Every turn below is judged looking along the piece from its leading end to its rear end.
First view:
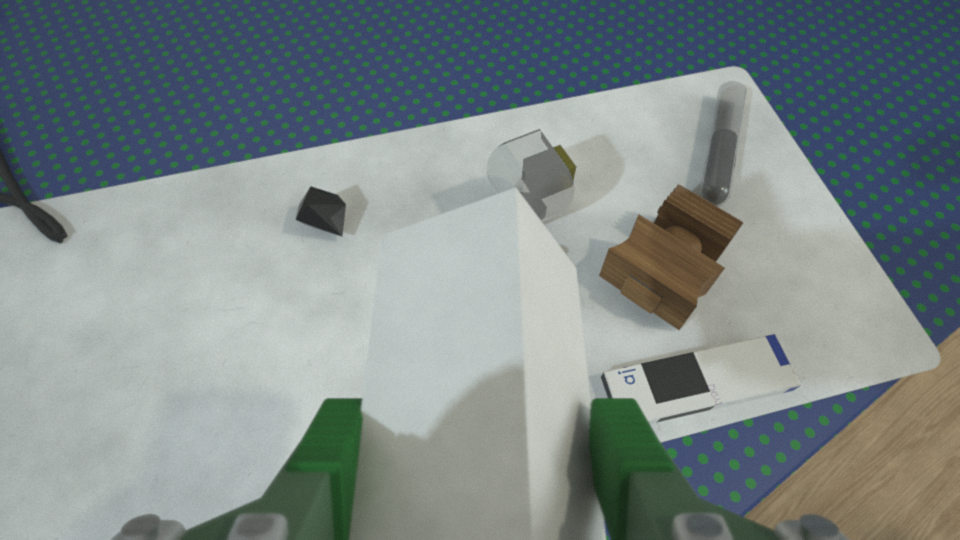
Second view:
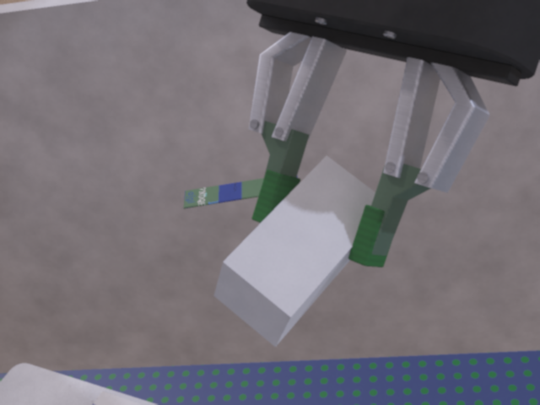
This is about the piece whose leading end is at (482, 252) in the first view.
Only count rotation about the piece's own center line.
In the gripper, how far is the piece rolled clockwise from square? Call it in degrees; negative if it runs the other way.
+29
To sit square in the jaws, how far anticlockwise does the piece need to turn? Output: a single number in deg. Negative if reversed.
+29
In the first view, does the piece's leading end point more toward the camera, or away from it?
away
